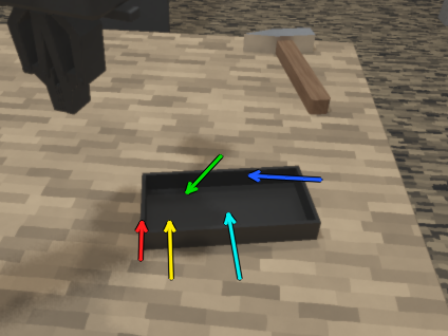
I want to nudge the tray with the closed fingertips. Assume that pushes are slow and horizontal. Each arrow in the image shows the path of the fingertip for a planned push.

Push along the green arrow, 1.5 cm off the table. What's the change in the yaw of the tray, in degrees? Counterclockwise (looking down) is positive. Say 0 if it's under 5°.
23
